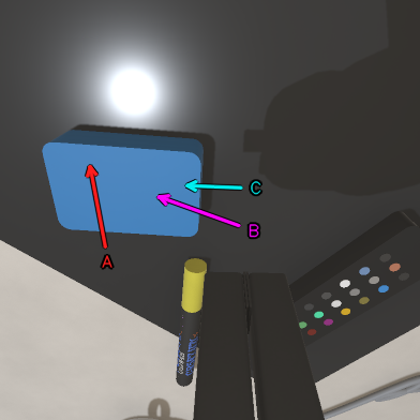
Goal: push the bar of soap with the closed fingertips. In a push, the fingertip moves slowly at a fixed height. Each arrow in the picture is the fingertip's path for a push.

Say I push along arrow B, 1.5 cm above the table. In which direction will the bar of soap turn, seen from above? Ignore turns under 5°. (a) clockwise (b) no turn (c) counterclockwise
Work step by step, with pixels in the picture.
The push goes from (238, 225) to (159, 197).
In the picture, it goes mostly left.
The center of mass is at (131, 184).
The push's line passes through the center of mass.
Pushing left, through the center of mass, slides it with almost no turn.
Answer: b
